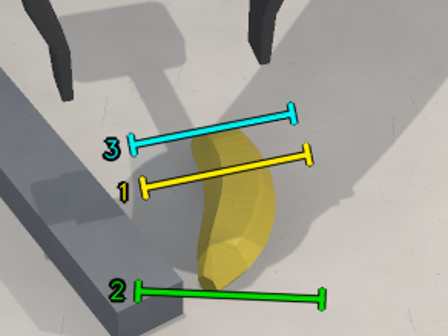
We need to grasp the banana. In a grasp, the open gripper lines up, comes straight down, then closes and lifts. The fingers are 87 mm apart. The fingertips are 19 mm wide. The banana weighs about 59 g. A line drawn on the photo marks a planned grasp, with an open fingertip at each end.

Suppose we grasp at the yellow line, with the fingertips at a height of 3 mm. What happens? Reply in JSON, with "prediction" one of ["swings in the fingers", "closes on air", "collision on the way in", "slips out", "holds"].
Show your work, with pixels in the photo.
Open fingertips: (144, 187) and (307, 154)
Way in: clear.
The fingers overlap it by 26 mm from their tips.
Width at the pads: 33 mm
Once gripped, the pads press on it head-on.
Weight: about 59 g
Center of mass: (232, 196), 27 mm horizontally from the middle of where it's gripped
The pads can hold that.
Answer: {"prediction": "holds"}
